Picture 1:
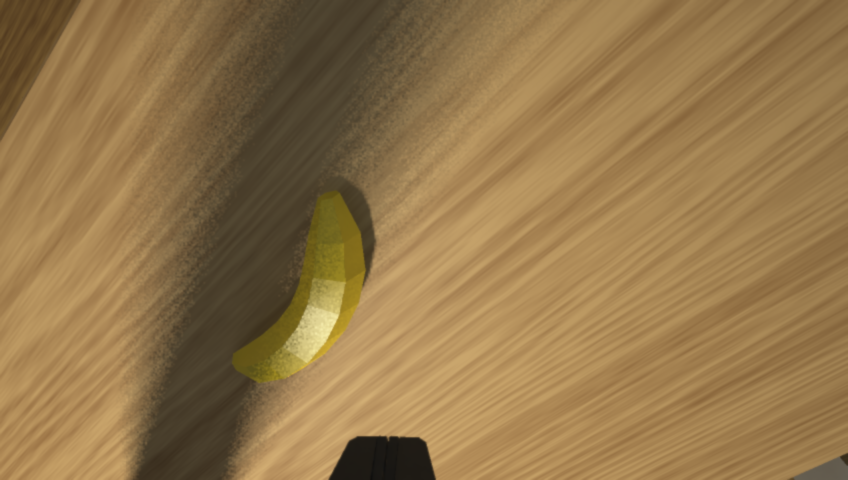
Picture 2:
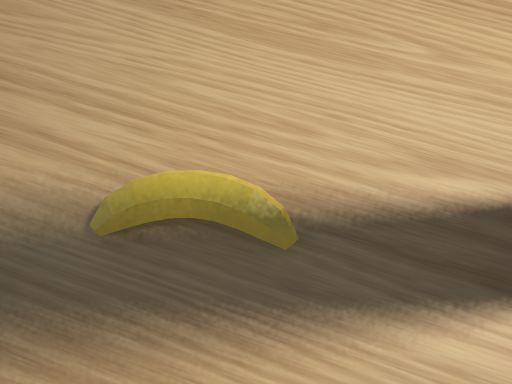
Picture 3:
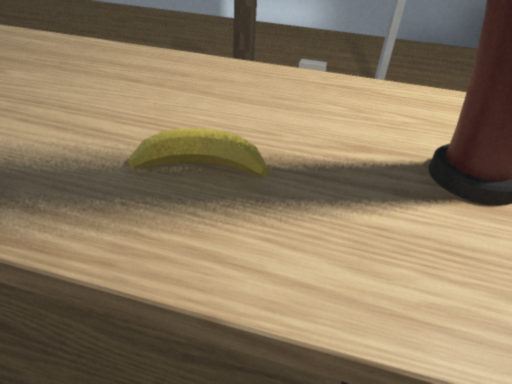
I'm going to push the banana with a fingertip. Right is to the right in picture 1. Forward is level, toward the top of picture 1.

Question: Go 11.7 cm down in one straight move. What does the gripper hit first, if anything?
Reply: Nothing
